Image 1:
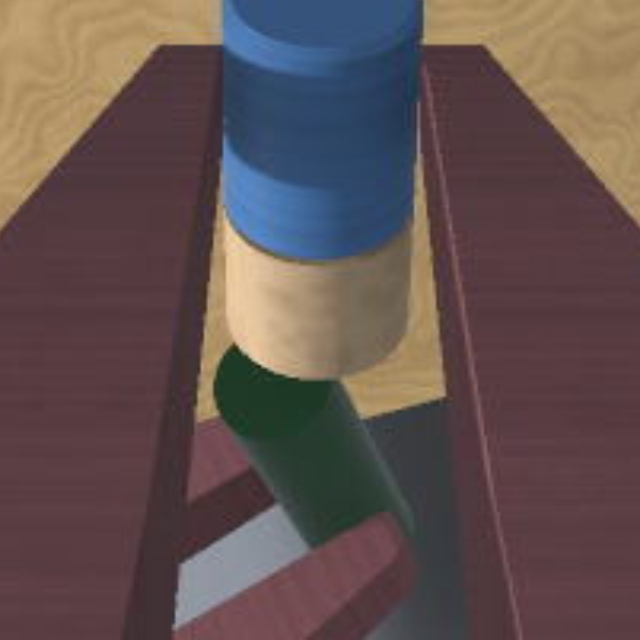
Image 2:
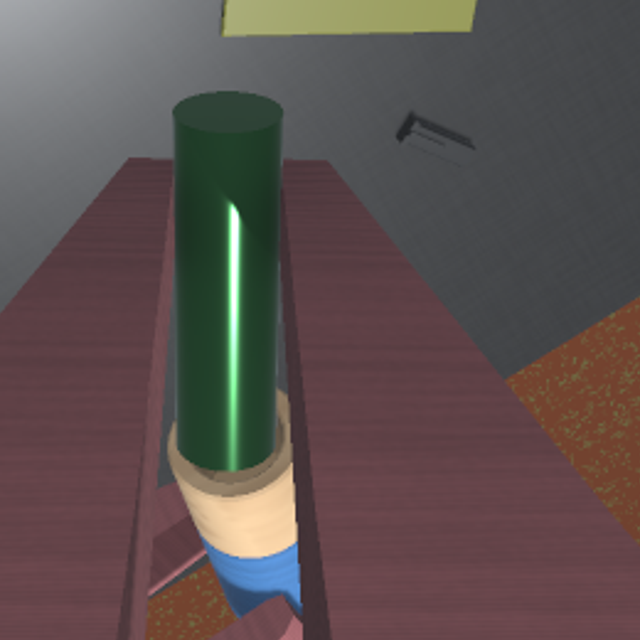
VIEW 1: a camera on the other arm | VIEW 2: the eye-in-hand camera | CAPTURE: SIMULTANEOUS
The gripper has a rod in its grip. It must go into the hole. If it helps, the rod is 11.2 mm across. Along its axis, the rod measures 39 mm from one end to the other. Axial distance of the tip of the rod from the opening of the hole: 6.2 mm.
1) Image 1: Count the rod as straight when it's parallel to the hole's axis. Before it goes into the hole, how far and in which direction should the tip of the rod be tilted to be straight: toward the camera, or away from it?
20° away from the camera
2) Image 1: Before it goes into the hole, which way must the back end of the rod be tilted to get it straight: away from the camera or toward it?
The back end must be tilted 20° toward the camera.
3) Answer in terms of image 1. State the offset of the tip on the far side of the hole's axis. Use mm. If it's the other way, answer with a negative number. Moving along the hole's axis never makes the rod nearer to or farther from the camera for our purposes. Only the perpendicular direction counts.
-1.8
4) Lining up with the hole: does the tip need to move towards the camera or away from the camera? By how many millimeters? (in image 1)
away, 1.8 mm
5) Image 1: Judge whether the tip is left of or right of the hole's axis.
left
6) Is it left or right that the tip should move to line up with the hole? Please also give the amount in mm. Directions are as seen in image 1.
right, 4.1 mm
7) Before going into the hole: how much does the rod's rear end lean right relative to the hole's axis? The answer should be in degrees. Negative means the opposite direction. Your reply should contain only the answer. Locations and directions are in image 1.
14
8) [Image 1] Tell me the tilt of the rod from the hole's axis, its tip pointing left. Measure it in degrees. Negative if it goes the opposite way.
14
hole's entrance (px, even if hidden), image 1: x=317, y=315
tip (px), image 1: x=272, y=380
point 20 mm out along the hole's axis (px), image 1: x=315, y=471
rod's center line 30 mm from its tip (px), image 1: x=343, y=502
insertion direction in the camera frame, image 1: [0.01, -0.87, -0.50]
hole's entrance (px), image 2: x=234, y=436
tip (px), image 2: x=225, y=440
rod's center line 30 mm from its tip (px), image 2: x=227, y=196
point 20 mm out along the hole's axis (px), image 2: x=198, y=333
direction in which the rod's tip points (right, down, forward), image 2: [0.00, 0.93, 0.36]
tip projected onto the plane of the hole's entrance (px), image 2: x=236, y=470
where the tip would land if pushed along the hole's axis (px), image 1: x=272, y=329
